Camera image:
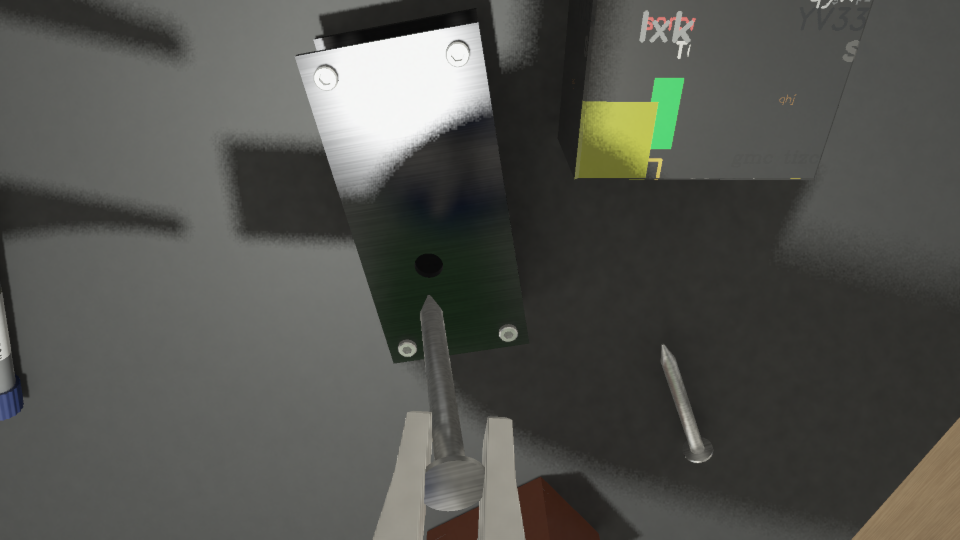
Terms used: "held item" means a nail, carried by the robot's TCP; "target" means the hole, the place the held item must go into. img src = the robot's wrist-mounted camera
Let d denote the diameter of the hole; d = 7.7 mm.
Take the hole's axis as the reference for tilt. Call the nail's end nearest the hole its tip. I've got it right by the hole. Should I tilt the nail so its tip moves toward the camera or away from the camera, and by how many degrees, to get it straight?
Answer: Tip toward the camera, 3.3°
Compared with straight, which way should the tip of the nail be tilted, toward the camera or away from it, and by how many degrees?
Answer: Toward the camera, 3.3°
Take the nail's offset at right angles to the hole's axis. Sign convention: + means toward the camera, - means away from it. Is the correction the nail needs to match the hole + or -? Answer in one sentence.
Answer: The correction is -.
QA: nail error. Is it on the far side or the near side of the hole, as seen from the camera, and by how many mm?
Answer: Near side, 4.2 mm
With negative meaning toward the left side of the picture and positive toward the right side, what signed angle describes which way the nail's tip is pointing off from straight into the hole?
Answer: -6.3°
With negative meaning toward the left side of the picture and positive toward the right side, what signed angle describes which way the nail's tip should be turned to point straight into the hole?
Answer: +6.3°
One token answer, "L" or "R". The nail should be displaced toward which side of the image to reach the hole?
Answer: L
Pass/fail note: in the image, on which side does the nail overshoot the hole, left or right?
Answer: Right
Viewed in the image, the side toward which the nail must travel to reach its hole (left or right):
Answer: Left
